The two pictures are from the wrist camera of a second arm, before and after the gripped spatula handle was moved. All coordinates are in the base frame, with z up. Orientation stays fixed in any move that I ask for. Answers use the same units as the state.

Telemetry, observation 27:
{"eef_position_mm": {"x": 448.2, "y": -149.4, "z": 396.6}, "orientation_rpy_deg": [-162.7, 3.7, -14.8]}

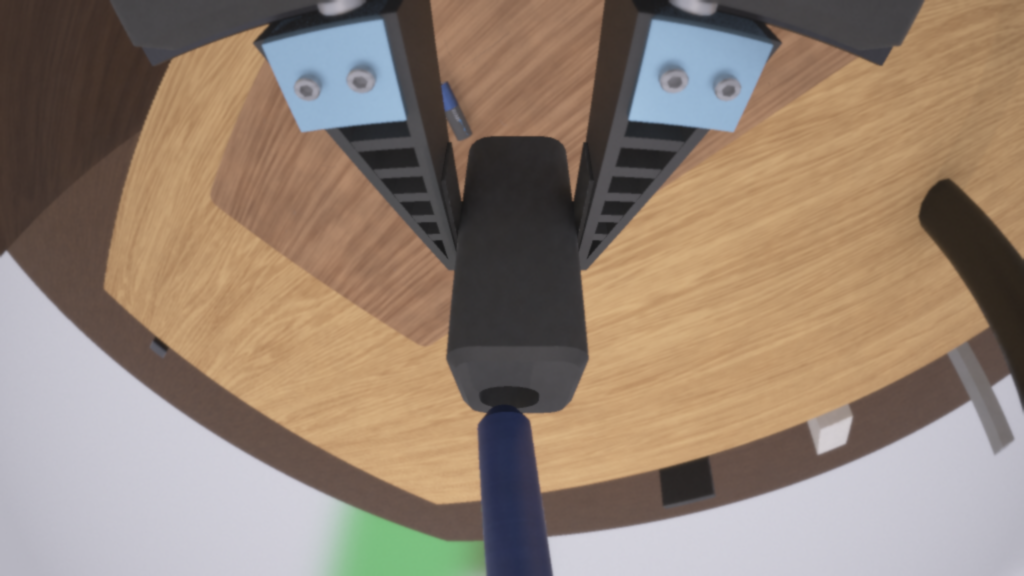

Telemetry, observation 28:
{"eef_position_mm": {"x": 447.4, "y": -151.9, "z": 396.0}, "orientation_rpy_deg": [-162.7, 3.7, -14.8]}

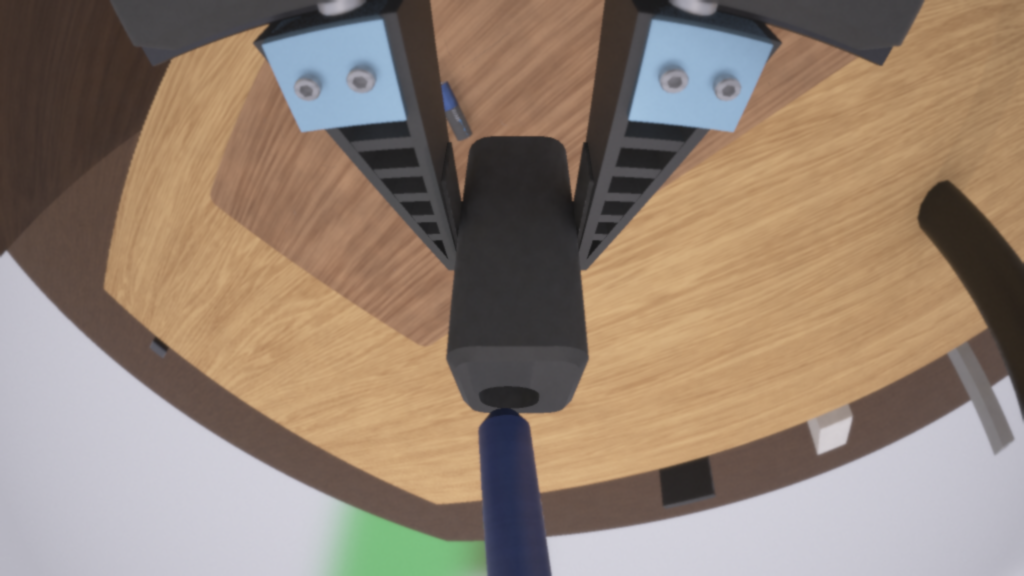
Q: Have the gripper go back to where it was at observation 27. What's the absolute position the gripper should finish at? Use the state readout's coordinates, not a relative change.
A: {"x": 448.2, "y": -149.4, "z": 396.6}
